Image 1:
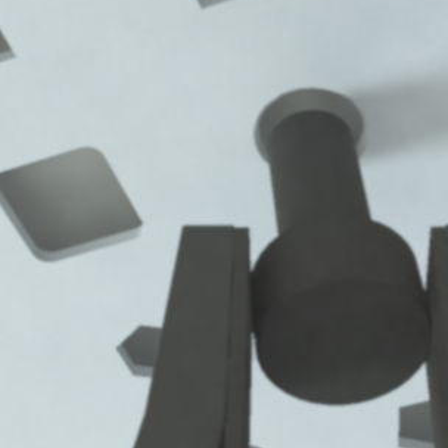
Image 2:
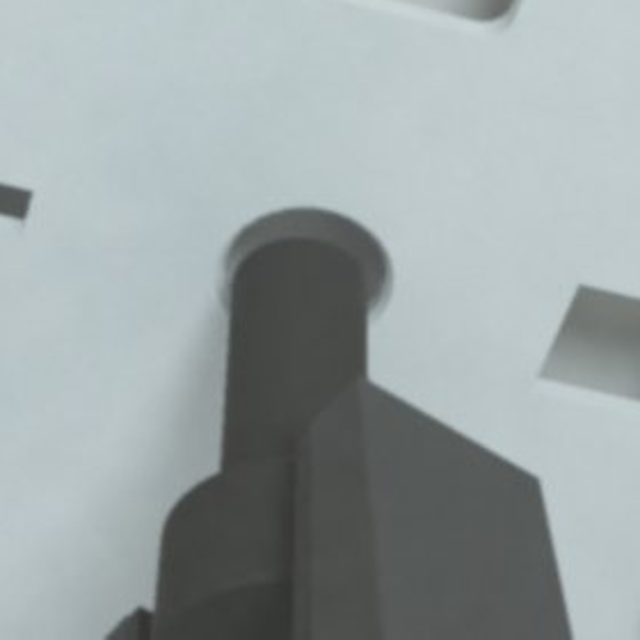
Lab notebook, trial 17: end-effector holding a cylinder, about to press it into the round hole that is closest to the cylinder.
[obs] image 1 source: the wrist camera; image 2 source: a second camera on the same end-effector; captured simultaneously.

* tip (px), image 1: (310, 146)
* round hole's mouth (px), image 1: (311, 134)
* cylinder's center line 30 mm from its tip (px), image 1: (335, 288)
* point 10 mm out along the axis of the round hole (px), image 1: (312, 179)
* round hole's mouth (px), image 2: (304, 279)
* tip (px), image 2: (299, 288)
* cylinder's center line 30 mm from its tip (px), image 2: (292, 560)
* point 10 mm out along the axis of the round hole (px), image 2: (303, 351)
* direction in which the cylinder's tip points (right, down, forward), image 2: [0.01, -0.59, 0.81]
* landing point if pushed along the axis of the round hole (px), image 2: (299, 275)
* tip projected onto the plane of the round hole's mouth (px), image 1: (310, 138)
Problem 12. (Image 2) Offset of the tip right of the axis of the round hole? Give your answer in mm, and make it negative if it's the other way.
-0.5
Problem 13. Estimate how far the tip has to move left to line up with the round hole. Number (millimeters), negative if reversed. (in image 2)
-0.5
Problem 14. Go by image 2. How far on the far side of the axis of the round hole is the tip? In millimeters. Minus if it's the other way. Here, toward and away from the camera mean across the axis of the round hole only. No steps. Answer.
-0.5
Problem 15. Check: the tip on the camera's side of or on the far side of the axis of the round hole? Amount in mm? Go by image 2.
camera's side, 0.5 mm
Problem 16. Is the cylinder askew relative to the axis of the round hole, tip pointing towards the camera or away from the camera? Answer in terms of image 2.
towards
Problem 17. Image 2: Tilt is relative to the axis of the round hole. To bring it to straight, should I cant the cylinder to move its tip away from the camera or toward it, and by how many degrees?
Tip away from the camera, 6°
